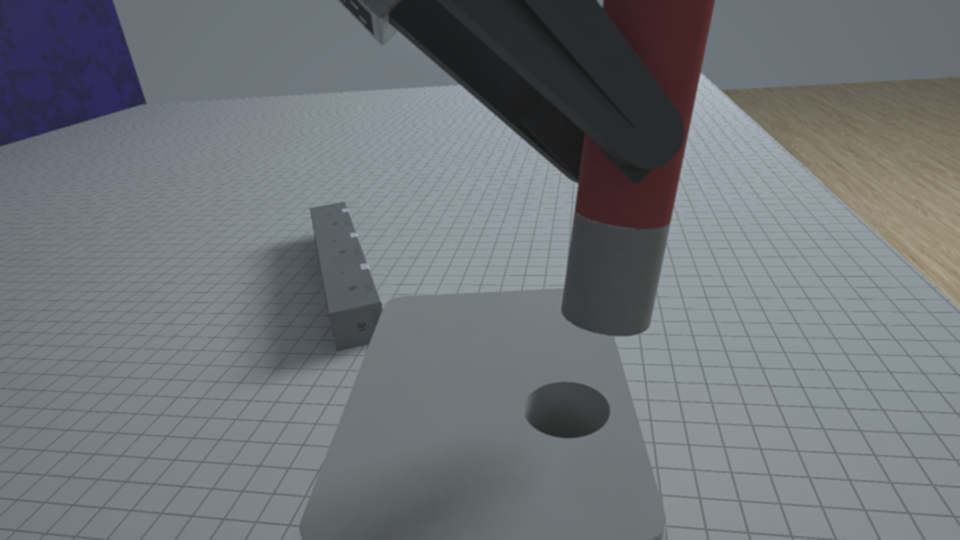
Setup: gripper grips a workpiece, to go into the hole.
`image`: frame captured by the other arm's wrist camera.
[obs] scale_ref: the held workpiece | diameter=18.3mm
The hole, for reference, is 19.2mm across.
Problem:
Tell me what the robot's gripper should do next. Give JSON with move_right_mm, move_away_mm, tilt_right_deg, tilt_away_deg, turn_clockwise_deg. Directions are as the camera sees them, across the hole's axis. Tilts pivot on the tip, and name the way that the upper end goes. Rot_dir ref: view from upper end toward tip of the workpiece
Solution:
{"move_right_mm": -8.2, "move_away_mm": -2.2, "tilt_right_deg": -8, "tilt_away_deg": -6, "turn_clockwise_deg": 0}
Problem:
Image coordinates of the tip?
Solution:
(604,317)
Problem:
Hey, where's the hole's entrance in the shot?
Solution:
(566,408)
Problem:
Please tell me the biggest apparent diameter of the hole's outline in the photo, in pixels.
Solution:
86 px
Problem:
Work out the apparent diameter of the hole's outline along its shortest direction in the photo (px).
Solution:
56 px
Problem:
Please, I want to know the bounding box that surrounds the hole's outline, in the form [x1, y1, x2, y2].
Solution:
[523, 381, 610, 438]
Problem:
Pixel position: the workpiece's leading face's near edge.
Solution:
(607,337)
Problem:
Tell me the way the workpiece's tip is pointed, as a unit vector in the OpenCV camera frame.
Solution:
[-0.07, 0.93, 0.36]
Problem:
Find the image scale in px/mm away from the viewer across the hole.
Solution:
2.9
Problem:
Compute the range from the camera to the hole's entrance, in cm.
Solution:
13.6 cm
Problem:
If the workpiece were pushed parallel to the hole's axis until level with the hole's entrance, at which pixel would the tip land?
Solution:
(603,403)
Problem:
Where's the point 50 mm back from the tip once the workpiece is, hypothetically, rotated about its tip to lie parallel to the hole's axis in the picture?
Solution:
(608,65)
